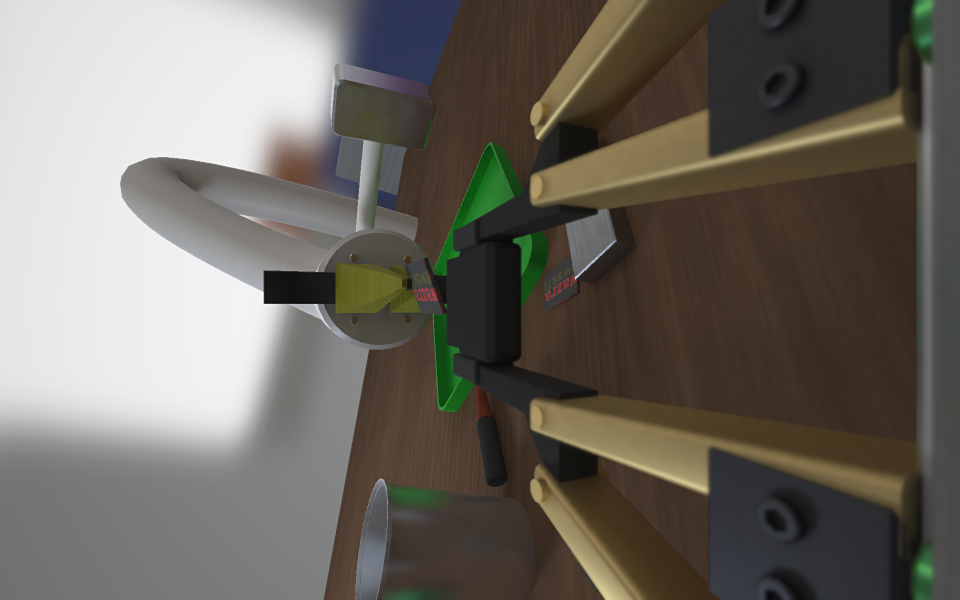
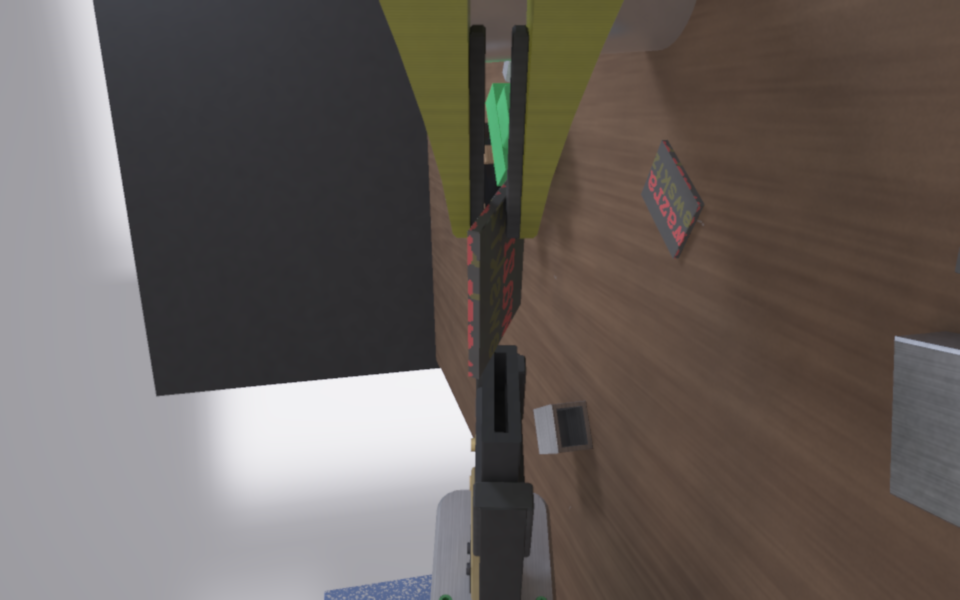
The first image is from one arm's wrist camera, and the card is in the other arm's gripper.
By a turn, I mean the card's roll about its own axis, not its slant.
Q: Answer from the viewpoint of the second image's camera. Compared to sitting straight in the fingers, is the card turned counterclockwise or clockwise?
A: clockwise
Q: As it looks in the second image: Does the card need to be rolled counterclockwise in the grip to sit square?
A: yes
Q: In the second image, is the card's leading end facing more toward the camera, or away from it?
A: away
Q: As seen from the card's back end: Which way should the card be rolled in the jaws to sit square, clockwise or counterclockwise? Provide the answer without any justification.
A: counterclockwise
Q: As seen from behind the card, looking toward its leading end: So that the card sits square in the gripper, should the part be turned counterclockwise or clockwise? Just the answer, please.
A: counterclockwise
